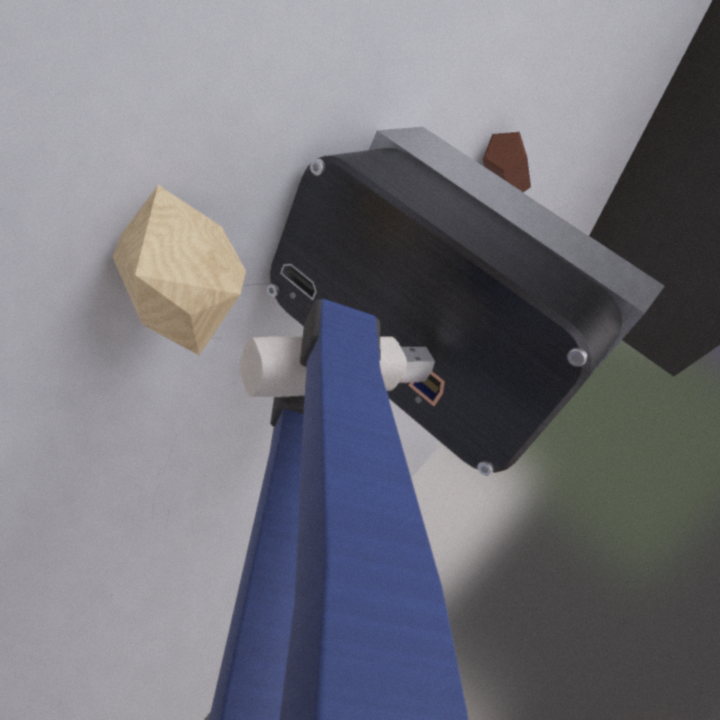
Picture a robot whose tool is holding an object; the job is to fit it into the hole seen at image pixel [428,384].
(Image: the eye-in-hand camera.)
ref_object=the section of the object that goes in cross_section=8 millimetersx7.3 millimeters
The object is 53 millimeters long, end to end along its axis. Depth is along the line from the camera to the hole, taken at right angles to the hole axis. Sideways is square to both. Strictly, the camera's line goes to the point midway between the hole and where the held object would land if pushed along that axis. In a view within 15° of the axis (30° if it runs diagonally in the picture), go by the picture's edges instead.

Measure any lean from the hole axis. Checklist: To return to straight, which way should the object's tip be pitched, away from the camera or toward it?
The tip should be pitched 9° away from the camera.
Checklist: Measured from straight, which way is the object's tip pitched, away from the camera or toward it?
The tip is pitched 9° toward the camera.
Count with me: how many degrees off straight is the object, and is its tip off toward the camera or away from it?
9 degrees, toward the camera.
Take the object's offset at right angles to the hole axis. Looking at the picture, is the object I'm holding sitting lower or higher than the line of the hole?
higher
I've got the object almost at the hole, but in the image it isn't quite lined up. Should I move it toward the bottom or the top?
bottom
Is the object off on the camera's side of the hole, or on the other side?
the camera's side
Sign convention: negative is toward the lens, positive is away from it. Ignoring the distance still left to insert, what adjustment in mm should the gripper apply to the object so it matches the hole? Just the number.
7.7
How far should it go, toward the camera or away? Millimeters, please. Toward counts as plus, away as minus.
-7.7 mm
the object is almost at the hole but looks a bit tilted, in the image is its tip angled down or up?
its tip is angled down.
